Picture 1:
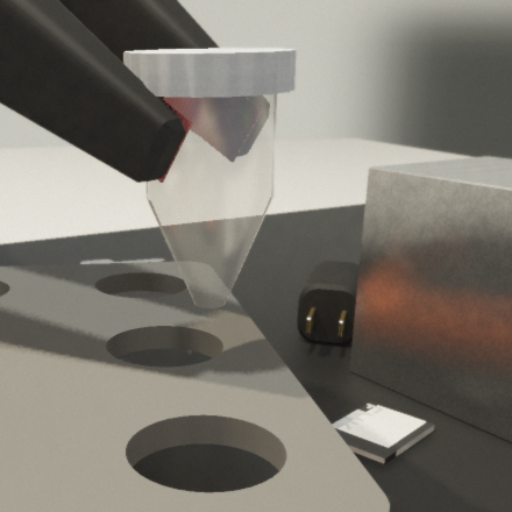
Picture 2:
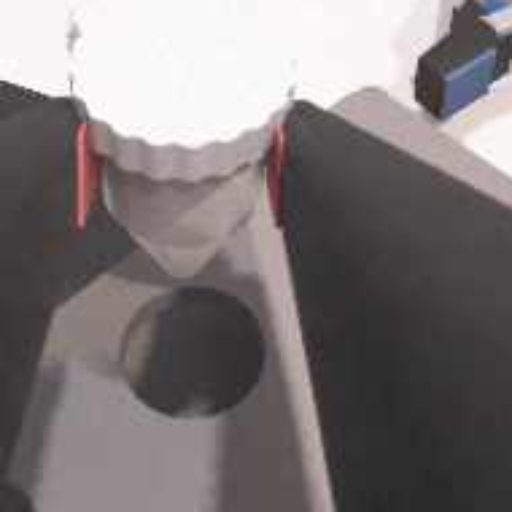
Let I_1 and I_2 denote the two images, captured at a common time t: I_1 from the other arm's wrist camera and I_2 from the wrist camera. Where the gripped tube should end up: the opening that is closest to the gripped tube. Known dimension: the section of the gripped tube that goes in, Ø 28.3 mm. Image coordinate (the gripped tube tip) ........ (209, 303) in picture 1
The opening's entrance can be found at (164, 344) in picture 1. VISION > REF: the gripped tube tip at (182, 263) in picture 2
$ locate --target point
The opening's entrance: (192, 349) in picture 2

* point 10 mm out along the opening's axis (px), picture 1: (164, 306)
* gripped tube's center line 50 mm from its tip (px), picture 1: (209, 76)
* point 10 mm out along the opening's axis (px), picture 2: (190, 322)
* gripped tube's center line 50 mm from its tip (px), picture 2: (183, 84)
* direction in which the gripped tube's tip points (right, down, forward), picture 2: [-0.03, 0.71, 0.70]
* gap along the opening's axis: 12.4 mm
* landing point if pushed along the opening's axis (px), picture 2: (185, 298)
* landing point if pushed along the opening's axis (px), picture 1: (208, 352)
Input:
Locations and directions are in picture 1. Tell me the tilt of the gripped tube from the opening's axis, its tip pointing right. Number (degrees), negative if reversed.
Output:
1
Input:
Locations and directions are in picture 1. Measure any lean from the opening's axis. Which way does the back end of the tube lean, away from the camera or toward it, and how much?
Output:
Toward the camera, 2 degrees.
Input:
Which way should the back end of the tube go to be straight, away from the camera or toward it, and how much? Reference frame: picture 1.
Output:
Away from the camera, 2 degrees.
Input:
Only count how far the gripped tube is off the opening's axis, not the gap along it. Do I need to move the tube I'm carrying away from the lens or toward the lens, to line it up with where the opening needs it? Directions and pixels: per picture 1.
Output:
I need to move it away from the lens.
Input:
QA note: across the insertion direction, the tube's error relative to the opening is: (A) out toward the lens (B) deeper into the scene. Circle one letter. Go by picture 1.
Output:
A
